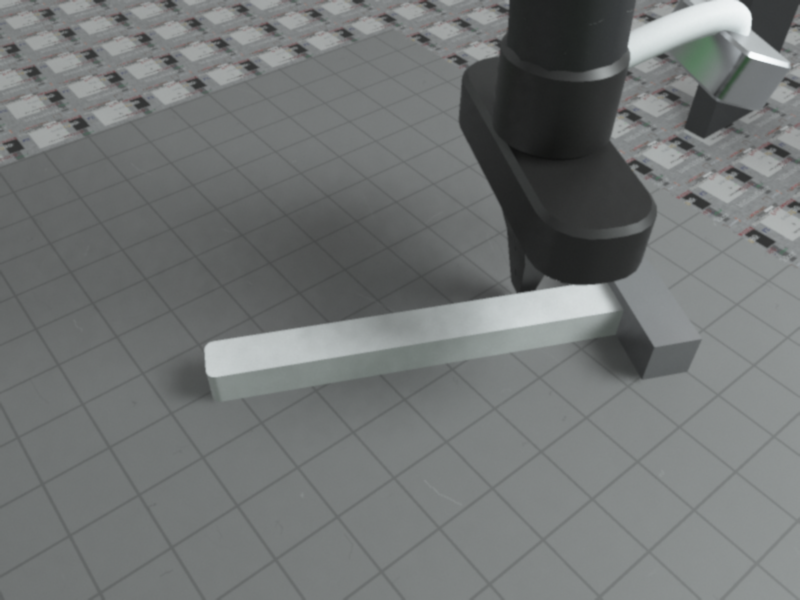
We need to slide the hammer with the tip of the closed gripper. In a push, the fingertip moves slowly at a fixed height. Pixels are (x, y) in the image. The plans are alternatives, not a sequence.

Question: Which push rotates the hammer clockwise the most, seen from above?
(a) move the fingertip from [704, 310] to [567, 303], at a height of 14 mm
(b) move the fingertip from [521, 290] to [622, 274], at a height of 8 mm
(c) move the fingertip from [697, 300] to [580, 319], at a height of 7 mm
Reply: (b)
